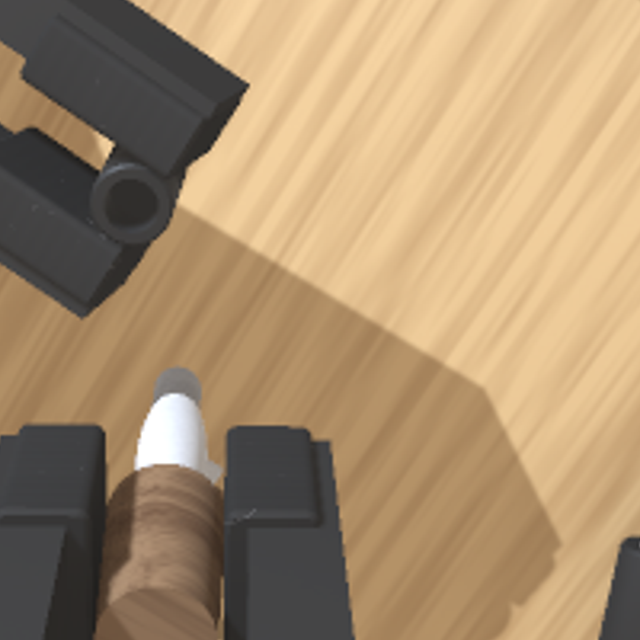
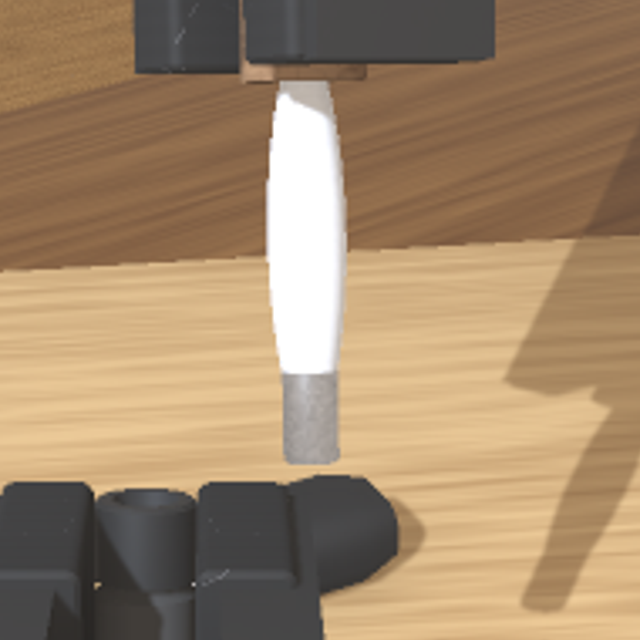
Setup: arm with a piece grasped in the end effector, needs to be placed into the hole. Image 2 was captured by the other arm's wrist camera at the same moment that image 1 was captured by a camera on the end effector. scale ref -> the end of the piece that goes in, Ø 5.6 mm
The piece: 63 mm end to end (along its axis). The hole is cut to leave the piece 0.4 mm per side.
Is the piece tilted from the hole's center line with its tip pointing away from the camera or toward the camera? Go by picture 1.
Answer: away

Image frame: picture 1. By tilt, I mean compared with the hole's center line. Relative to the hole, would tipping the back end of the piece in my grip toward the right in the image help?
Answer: No

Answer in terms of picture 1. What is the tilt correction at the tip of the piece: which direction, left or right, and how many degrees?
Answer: Right, 3°

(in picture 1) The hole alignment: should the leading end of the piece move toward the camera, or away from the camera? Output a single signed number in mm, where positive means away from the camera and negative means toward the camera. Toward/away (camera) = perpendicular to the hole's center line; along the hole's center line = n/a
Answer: -19.7

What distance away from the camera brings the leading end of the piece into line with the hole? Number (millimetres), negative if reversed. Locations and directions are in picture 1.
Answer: -19.7
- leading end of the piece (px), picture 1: x=177, y=388
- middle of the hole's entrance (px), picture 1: x=131, y=206
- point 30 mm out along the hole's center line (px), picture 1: x=98, y=288
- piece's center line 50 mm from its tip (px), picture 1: x=161, y=576
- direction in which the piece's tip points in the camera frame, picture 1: [-0.04, -0.42, 0.91]
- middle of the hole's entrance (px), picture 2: x=146, y=498
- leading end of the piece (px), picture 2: x=311, y=461
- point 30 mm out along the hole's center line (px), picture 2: x=145, y=167
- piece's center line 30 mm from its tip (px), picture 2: x=305, y=156
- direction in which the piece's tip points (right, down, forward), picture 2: [0.03, 0.97, 0.23]
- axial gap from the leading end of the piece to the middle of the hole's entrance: 0.3 mm
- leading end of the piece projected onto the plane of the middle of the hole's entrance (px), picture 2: x=311, y=464
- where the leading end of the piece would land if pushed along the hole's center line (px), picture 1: x=178, y=387
